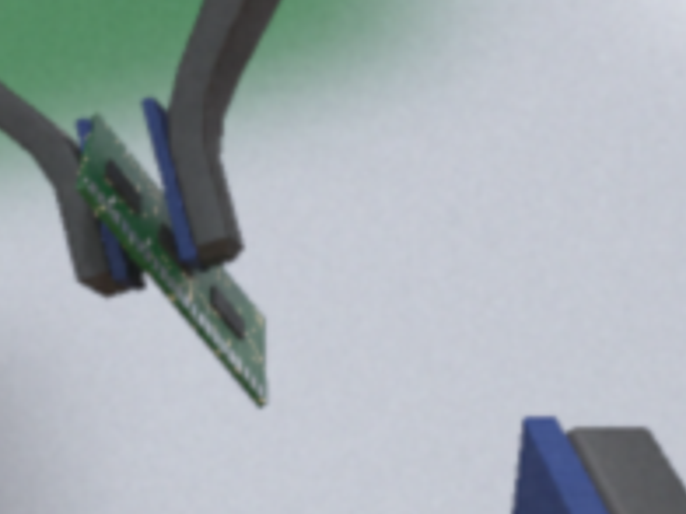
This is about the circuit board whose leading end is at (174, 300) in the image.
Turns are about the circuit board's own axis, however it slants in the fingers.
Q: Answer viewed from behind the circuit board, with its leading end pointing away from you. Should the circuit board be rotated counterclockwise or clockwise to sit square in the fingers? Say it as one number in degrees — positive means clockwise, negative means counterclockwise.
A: -18
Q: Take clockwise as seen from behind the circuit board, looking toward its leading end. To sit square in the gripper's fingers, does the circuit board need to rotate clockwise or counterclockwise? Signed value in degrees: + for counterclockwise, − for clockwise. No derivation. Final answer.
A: +18
